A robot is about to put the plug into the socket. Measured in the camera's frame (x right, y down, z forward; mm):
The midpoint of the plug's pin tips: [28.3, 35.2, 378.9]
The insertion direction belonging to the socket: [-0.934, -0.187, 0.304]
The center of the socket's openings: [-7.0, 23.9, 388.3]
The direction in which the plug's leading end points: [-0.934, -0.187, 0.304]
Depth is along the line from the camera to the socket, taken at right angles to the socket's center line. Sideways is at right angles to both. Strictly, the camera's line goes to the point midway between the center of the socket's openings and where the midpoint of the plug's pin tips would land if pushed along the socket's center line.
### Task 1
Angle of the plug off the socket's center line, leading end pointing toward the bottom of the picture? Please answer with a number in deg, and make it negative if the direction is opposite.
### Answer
0
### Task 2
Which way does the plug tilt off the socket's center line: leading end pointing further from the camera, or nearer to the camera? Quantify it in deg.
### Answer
0°
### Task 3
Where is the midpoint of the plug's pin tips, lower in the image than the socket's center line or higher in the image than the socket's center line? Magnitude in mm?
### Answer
3.9 mm lower
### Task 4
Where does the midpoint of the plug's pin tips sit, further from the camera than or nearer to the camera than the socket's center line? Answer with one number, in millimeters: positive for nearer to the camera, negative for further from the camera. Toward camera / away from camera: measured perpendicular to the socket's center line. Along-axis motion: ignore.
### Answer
-2.5
